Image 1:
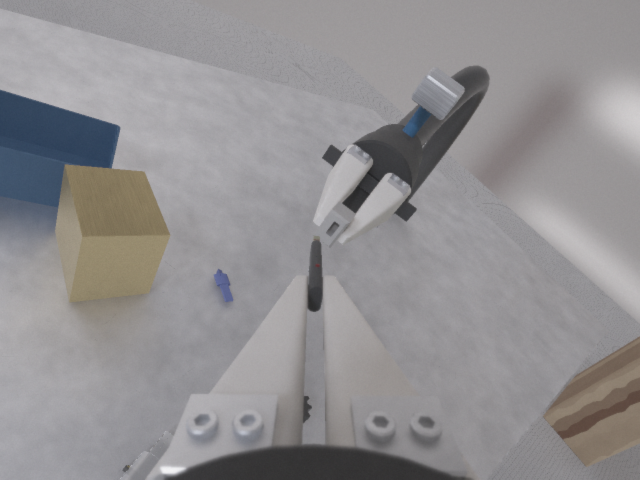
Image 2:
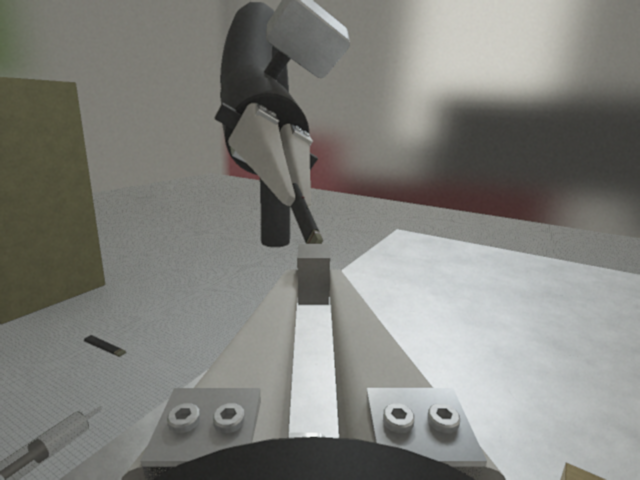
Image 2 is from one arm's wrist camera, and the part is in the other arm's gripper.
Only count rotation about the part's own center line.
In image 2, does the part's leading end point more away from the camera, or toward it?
toward
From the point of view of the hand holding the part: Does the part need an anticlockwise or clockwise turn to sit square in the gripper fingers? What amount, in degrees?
8.1° anticlockwise
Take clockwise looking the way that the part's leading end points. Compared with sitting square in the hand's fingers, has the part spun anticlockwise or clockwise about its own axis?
clockwise
